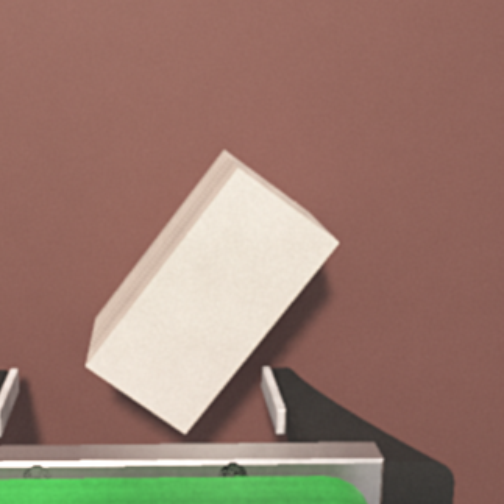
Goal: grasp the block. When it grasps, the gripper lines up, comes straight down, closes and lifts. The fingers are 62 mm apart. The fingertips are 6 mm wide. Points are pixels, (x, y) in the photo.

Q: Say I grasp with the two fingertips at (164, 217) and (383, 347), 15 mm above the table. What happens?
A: It's held firmly, and lifts cleanly.
